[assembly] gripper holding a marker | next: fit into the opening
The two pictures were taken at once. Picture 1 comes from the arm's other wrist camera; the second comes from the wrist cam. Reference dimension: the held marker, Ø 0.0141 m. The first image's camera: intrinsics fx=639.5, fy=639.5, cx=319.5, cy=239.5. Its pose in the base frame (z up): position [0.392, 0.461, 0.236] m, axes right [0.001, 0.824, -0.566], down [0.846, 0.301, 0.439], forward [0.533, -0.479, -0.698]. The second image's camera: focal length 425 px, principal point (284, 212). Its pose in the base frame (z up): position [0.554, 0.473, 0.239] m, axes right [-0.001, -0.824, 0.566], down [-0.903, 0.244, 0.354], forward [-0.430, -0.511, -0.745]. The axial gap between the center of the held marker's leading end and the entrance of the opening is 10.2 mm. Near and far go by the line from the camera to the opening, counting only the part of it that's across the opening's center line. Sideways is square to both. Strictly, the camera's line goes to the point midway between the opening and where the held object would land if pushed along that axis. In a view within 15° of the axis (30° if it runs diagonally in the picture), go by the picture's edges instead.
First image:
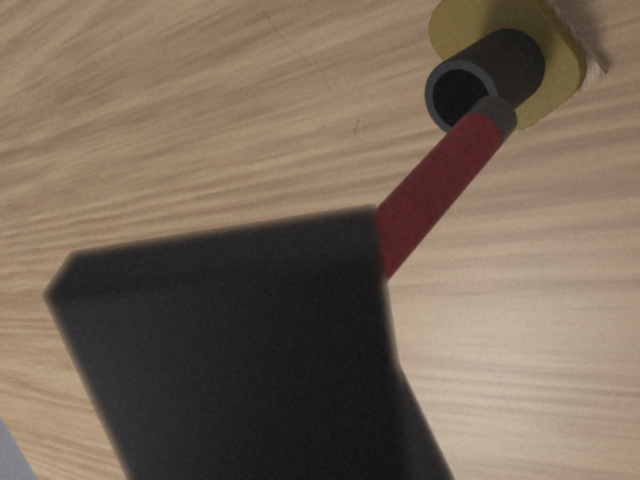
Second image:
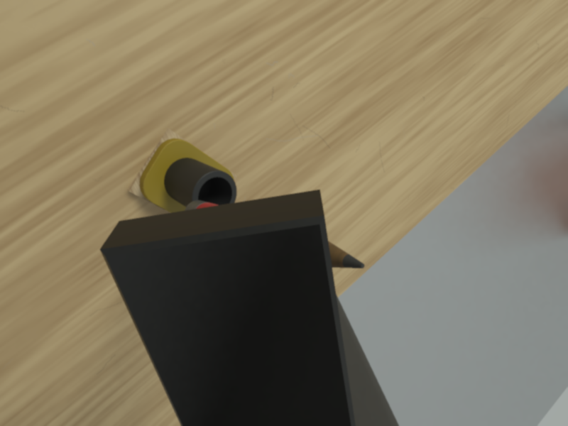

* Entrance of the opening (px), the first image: (460, 100)
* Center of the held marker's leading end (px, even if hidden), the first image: (496, 115)
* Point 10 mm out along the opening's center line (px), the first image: (445, 111)
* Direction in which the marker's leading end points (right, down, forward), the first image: [0.59, -0.60, 0.54]
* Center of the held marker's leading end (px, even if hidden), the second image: (196, 214)
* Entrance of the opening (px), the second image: (215, 195)
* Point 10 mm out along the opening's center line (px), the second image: (225, 200)
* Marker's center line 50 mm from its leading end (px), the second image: (249, 230)
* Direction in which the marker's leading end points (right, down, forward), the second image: [-0.59, -0.13, 0.80]
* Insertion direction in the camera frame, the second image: [-0.61, -0.29, 0.74]
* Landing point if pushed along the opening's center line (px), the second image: (187, 208)
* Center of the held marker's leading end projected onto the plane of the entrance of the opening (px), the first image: (510, 103)

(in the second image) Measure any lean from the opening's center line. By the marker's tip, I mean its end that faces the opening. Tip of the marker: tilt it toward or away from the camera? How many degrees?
Toward, 6°

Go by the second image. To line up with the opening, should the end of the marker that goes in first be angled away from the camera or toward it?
toward

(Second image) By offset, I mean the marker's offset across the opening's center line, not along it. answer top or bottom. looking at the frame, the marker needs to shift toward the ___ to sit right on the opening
top

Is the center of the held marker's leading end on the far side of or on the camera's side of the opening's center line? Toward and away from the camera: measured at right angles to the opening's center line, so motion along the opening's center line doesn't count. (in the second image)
Camera's side

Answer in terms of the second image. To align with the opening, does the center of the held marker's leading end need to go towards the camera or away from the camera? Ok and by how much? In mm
Away, 10.9 mm

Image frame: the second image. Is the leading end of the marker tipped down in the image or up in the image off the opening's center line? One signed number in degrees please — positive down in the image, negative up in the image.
7

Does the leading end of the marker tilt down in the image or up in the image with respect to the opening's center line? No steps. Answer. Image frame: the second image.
Down

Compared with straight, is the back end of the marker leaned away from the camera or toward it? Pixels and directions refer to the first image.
Away from the camera

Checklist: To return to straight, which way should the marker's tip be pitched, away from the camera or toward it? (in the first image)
The tip should be pitched 7° away from the camera.
